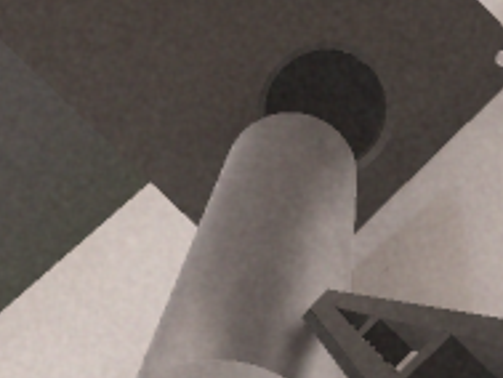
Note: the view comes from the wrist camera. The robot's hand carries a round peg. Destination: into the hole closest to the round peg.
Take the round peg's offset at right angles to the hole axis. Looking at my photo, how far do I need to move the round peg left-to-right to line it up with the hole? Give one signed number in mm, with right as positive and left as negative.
+11.8 mm
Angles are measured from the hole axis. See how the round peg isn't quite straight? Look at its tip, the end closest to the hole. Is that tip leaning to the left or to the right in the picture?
Right
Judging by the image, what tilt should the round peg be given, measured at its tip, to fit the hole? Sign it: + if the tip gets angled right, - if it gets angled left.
-10°
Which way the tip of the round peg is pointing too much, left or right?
It points too much to the right.
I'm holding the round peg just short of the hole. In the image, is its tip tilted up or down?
Up
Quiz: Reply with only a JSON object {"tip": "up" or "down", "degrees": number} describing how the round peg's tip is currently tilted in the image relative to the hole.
{"tip": "up", "degrees": 11}
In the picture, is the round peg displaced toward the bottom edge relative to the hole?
Yes
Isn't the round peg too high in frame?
No
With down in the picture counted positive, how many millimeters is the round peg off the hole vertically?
13.8 mm
